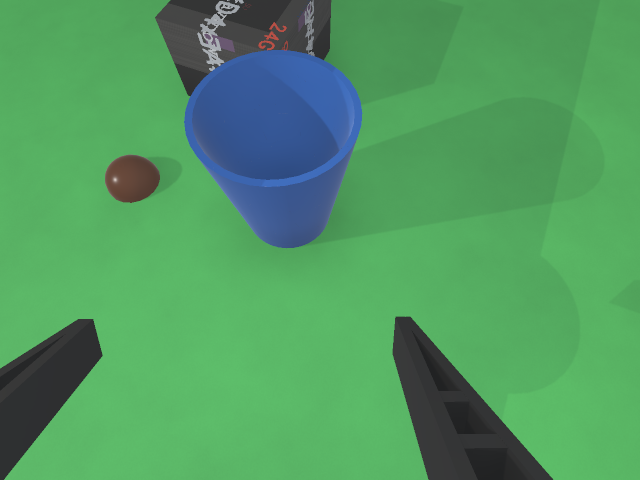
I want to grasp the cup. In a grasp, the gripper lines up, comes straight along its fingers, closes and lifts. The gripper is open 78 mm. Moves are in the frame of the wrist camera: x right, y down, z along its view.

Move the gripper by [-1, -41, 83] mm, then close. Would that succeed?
No.

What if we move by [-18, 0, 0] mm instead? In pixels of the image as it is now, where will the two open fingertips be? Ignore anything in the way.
[30, 337] and [326, 335]

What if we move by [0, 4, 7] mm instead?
[113, 345] and [388, 343]

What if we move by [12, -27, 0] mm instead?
[142, 236] and [437, 234]
